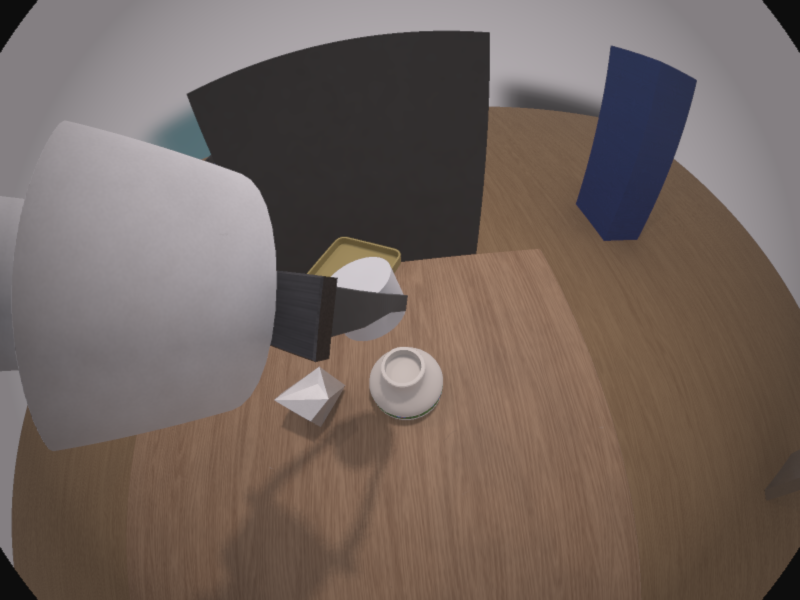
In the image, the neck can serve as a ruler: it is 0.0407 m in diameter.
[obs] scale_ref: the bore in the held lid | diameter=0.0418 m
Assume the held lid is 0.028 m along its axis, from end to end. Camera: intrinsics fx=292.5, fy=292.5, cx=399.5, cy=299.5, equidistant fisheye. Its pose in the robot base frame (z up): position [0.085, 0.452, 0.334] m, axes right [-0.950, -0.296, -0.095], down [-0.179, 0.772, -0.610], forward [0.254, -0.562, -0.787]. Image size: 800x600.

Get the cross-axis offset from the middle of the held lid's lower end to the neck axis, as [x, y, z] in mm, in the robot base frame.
[-10.6, -5.3, 0.0]
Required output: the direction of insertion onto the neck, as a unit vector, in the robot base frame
[0.00, 0.00, -1.00]
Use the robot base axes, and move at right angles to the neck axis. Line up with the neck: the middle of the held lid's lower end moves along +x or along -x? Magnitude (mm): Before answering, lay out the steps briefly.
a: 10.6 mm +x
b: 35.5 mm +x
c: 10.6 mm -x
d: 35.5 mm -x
Move right ≈ 11.9 mm, along [-0.86, -0.51, 0.00]
Move to the far side ≈ -0.8 mm, along [0.51, -0.86, 0.00]
x: 11.9 × -0.86 + -0.8 × 0.51 = -10.6 mm
Final answer: c
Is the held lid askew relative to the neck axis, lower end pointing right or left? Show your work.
Lower end at (373, 313)
20 mm back along its center line: (360, 291)
If it were straight, that would be at (367, 294)
The difference has a component of 6.7 px left
At about 1.65 px/mm, that's 6.7 / 1.65 = 4.1 mm
Its tail end leans asin(4.1 / 20) = 12° that way, so its lower end points right
Final answer: Right
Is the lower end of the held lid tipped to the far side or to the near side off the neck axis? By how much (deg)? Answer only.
12 deg to the near side
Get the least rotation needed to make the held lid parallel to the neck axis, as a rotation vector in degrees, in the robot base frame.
[-5, -16, 0]
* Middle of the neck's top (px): (402, 366)
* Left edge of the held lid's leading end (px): (342, 326)
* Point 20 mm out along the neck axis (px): (400, 356)
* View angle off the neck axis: 25 deg
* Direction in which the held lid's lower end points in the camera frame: [0.34, 0.69, 0.64]
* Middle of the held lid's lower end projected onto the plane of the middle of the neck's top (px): (389, 368)
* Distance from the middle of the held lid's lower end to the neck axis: 11.9 mm
